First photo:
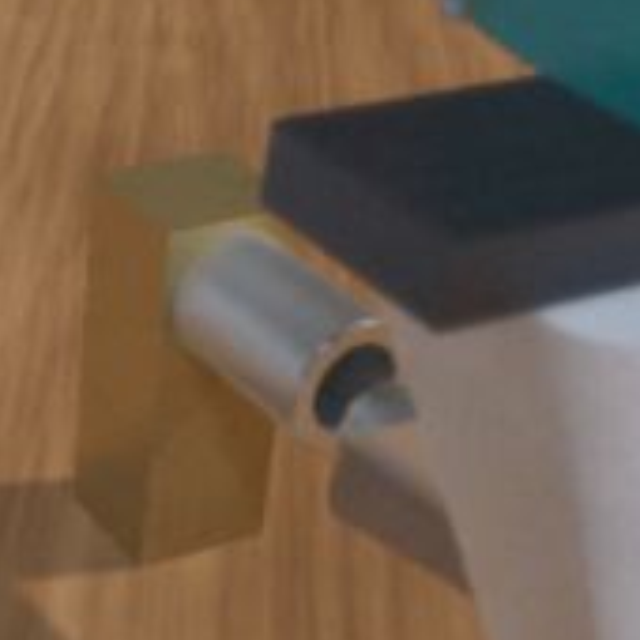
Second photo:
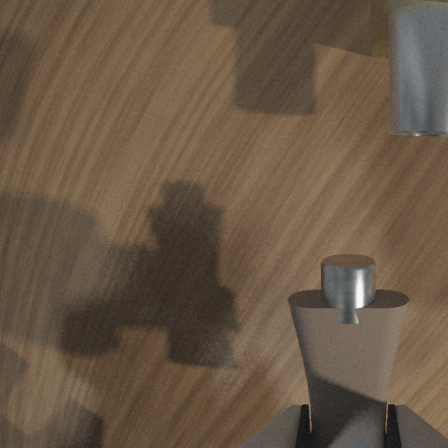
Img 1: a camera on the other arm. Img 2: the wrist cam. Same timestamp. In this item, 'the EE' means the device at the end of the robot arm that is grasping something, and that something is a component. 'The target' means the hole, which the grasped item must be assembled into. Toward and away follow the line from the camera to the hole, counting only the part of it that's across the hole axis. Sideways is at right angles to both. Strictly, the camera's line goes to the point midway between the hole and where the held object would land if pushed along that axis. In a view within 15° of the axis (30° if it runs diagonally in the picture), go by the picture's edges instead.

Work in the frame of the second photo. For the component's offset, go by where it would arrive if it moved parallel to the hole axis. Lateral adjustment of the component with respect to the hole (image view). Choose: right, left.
Right
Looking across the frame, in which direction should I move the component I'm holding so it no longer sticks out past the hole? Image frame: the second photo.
To the right.
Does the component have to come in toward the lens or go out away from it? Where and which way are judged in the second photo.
out
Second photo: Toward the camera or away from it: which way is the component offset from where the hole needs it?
Toward
